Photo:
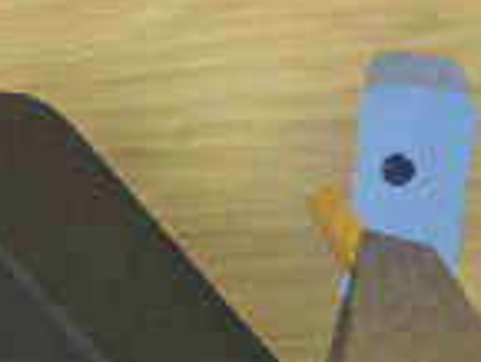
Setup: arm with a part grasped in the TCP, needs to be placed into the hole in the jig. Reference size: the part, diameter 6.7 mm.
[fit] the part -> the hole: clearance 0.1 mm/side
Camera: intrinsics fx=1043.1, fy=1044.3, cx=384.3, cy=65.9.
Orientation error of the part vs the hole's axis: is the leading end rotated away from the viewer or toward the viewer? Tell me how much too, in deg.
Away, 4°
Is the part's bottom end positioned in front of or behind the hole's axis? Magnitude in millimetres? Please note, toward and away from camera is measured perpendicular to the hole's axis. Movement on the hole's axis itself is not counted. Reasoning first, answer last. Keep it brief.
Leading end at [324, 203], hole at [397, 170]
Gap along the axis ≈ 30.4 mm
Pushed straight in, it lands at [335, 147]
Its miss has a component of 16.4 px toward the viewer
Scale that way ≈ 4.53 px/mm
Offset = 16.4 / 4.53 = 3.6 mm
So: In front, 3.6 mm
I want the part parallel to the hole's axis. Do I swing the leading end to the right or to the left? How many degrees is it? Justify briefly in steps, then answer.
Leading end at [324, 203]
20 mm back along its center line: [351, 244]
If it were straight, that would be at [315, 250]
The difference has a component of 35.5 px to the right
At about 6.18 px/mm, that's 35.5 / 6.18 = 5.7 mm
Its tail end leans asin(5.7 / 20) = 17° that way, so its leading end points to the left
So: Right, 17°
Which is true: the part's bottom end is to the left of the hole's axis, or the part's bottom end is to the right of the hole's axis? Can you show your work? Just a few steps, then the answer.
Leading end at [324, 203], hole at [397, 170]
Gap along the axis ≈ 30.4 mm
Pushed straight in, it lands at [335, 147]
Its miss has a component of 63.9 px to the left
Scale that way ≈ 4.79 px/mm
Offset = 63.9 / 4.79 = 13.3 mm
So: Left
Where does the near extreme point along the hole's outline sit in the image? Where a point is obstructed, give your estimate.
[399, 155]
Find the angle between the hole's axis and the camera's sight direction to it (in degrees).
20°
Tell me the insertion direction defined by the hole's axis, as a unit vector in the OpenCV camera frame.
[0.02, -0.25, 0.97]
